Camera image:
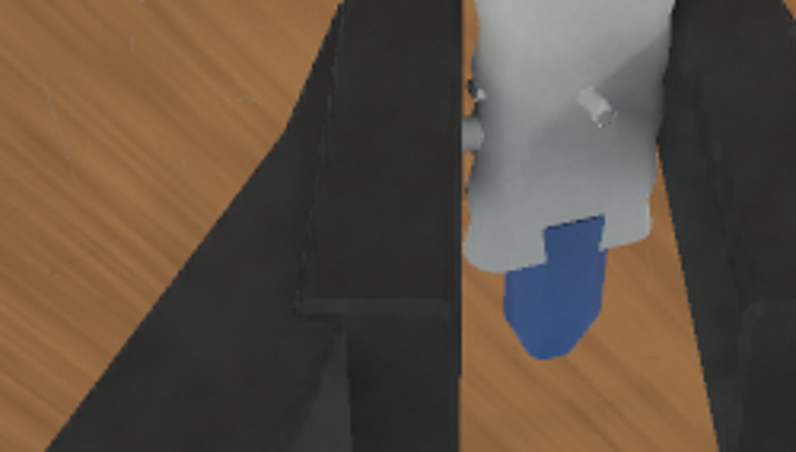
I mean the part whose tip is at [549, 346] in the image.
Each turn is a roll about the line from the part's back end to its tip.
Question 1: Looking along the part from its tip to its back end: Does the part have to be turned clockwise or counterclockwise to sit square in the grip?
counterclockwise

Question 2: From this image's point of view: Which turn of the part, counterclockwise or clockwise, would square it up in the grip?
clockwise
